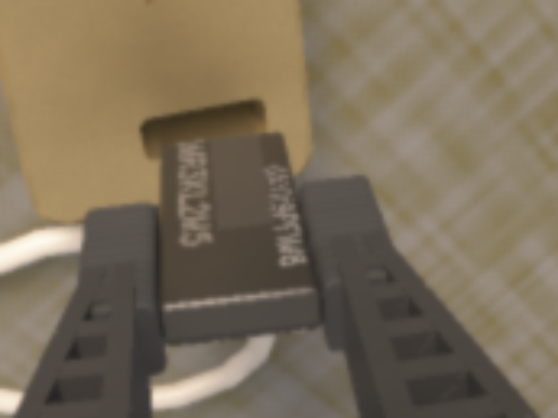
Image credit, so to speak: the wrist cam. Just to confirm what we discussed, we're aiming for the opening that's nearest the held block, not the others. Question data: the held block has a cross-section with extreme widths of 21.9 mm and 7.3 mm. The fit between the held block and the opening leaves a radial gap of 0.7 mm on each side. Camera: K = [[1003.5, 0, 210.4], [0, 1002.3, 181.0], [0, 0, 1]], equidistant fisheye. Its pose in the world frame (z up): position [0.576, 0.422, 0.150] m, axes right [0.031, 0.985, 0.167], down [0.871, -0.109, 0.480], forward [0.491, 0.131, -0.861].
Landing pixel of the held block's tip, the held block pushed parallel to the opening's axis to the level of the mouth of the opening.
(214, 132)
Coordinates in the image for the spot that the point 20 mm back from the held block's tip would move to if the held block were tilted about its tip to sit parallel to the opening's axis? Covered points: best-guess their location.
(245, 213)
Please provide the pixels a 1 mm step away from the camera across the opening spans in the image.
4.8
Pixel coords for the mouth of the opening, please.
(204, 129)
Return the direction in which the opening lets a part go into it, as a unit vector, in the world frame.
[0.00, 0.00, -1.00]
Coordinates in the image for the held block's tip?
(223, 155)
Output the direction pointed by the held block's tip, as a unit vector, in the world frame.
[0.00, 0.13, -0.99]
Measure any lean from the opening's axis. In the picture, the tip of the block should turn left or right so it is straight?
left
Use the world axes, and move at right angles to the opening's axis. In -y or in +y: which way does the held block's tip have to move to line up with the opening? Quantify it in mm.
1.8 mm -y
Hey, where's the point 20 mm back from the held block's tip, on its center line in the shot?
(229, 214)
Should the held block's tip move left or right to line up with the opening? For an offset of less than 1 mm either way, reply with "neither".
left
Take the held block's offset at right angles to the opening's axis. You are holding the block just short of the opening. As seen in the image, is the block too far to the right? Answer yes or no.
Yes
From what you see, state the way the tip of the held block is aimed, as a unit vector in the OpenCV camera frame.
[-0.04, -0.49, 0.87]
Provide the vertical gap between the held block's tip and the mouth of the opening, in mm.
9.5
